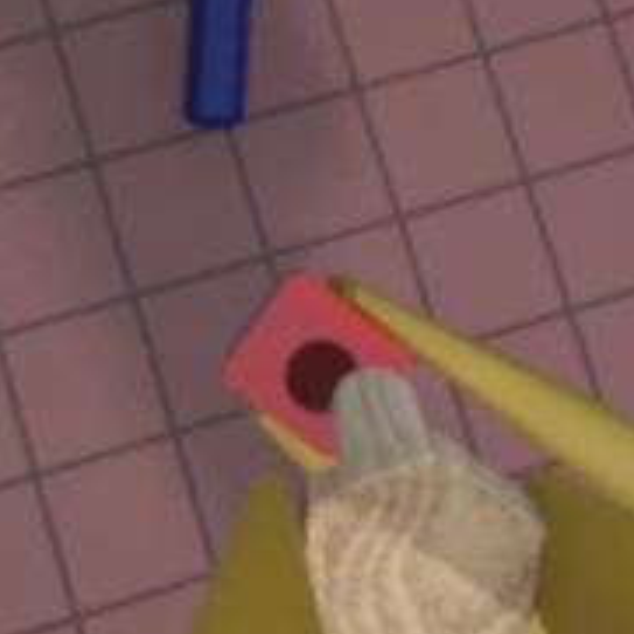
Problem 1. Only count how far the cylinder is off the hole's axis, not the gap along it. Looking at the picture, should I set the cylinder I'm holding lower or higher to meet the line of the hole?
higher

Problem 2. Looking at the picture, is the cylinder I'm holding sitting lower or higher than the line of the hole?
lower

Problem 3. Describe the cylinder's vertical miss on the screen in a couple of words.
Too far down

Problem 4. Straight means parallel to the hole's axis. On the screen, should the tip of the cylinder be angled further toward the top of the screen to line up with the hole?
No

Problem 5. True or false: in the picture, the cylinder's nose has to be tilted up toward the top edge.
False

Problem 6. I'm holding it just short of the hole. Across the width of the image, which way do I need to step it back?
To the left.

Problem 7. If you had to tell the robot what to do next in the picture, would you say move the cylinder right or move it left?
I'd say move it left.

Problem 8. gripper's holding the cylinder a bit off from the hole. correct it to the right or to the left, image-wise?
to the left
